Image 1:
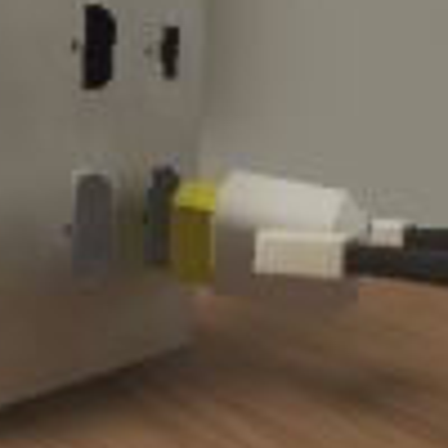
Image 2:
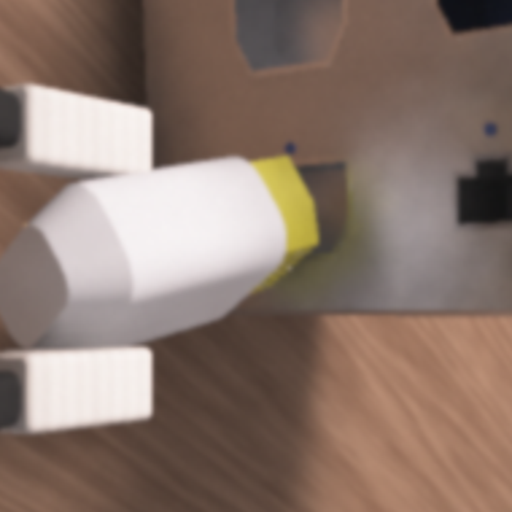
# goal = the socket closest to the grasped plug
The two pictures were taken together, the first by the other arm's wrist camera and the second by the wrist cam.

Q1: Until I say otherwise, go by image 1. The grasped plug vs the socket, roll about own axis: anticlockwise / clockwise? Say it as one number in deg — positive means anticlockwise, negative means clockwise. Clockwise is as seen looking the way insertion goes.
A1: +28
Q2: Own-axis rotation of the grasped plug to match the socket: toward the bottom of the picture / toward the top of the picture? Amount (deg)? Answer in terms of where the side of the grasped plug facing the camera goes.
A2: 28 degrees up
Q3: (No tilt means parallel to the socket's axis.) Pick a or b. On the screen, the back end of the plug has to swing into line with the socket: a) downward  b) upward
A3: b
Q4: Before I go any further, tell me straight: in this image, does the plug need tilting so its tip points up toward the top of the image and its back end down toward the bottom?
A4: No
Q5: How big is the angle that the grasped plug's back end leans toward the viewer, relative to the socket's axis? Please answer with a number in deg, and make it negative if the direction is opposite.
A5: -12
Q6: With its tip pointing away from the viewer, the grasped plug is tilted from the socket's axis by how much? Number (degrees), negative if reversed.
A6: -12
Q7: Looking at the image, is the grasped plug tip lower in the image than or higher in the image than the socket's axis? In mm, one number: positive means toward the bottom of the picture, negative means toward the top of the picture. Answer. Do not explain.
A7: +1.6
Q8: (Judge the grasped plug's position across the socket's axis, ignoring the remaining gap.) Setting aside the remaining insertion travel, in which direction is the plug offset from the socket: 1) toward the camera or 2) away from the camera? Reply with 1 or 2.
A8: 2
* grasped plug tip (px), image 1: [180, 223]
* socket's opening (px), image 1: [165, 215]
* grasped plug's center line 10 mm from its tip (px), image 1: [222, 232]
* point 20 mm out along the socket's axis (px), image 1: [245, 222]
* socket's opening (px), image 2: [292, 210]
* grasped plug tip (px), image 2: [273, 228]
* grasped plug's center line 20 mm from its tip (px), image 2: [170, 253]
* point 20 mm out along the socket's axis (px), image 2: [202, 205]
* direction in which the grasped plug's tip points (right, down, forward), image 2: [0.60, -0.23, 0.76]
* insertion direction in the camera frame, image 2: [0.51, -0.04, 0.86]
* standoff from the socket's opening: 2.4 mm
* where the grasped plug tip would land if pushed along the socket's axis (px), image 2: [283, 228]
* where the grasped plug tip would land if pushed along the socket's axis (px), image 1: [171, 222]
